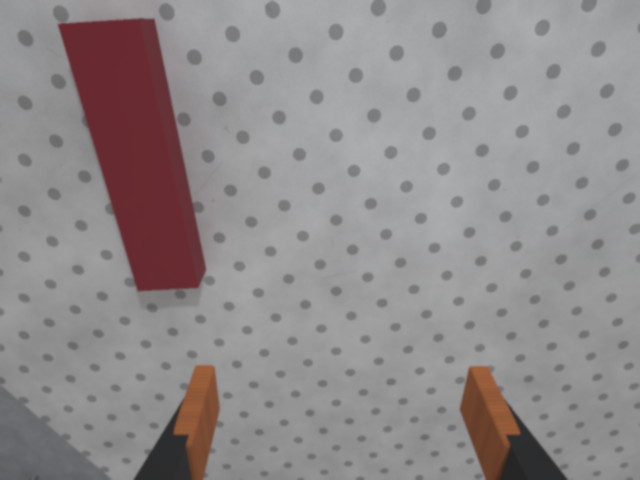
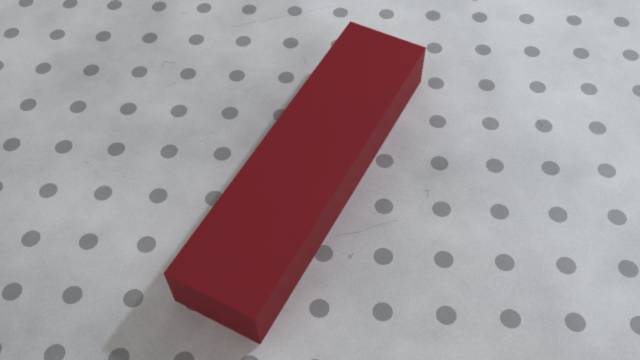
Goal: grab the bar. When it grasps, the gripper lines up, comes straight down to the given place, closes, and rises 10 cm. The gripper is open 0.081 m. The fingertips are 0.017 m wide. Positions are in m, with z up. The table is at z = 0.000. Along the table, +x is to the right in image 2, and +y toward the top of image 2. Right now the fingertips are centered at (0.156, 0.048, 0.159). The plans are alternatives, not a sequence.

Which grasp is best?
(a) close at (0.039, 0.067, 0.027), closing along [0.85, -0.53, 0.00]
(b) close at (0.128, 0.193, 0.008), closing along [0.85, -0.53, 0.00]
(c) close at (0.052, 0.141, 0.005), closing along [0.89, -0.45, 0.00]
(b)

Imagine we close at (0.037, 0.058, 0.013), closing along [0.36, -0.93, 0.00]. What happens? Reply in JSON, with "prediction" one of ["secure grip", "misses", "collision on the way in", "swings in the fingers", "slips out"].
{"prediction": "slips out"}

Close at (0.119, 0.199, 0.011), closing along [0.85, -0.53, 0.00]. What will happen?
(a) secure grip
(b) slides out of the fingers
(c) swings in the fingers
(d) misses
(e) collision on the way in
a

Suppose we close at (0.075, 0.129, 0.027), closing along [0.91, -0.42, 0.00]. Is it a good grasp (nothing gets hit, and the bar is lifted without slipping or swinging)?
No

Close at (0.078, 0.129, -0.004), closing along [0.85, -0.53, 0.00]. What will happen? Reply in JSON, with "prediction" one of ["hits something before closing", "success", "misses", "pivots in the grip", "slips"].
{"prediction": "hits something before closing"}

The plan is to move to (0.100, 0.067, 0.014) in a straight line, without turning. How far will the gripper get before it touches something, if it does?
About 0.146 m
